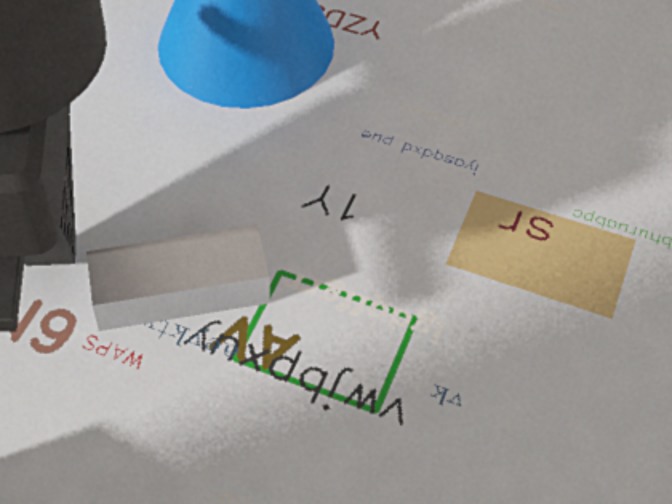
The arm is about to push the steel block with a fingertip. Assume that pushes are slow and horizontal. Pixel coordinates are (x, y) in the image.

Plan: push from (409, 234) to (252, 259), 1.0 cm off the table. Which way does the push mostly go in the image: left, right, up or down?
left

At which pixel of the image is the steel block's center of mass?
(178, 277)

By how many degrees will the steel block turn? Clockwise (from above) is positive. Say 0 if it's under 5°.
0
